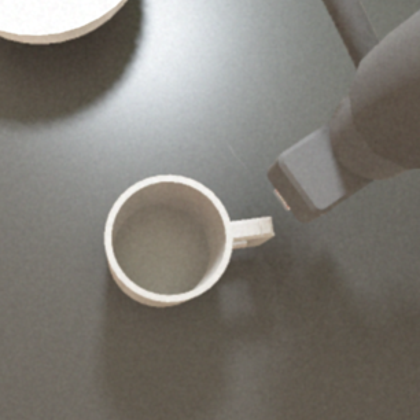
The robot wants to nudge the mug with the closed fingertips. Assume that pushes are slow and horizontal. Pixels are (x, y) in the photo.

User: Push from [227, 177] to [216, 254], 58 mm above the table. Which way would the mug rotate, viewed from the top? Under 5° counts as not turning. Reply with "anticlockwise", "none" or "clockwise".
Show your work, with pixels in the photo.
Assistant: In the photo, it goes mostly down.
The center of mass is at [172, 246]. Projected to the push's height, it's at [175, 241].
The push's line passes right of the center of mass.
Pushing down, right of the center of mass, turns it clockwise.
Answer: clockwise
